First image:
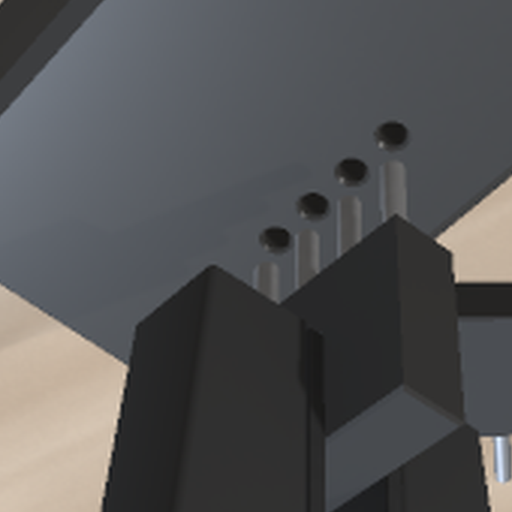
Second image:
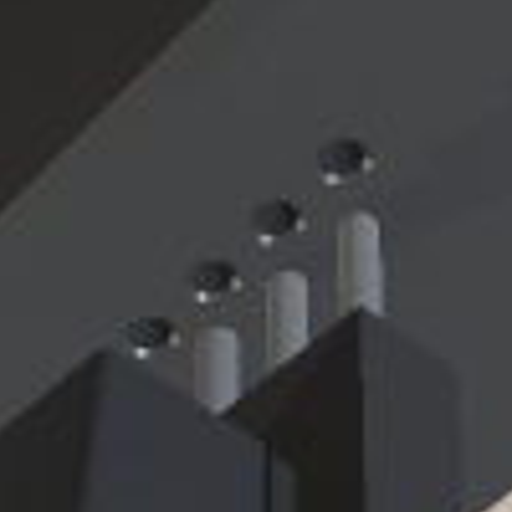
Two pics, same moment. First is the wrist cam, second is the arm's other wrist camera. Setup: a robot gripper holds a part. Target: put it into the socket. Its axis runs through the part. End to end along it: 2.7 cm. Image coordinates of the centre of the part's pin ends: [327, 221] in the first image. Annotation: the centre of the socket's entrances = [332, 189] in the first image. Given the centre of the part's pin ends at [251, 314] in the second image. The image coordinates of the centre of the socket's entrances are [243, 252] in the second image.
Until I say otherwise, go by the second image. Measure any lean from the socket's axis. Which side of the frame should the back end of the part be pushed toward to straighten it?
Right

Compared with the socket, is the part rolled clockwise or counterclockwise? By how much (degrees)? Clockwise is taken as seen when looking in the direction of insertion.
Clockwise, 3.0 degrees
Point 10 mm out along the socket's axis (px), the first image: [321, 266]
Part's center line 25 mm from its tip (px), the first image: [329, 455]
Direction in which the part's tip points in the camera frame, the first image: [0.00, -0.75, 0.66]
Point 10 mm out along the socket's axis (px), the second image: [262, 403]
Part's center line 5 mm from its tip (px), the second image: [251, 385]
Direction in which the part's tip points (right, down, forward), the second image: [0.00, -0.75, 0.66]
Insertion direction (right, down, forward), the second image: [-0.10, -0.79, 0.60]
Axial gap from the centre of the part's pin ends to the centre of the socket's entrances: 4.2 mm
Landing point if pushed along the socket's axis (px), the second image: [243, 251]
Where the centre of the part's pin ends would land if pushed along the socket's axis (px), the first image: [332, 190]
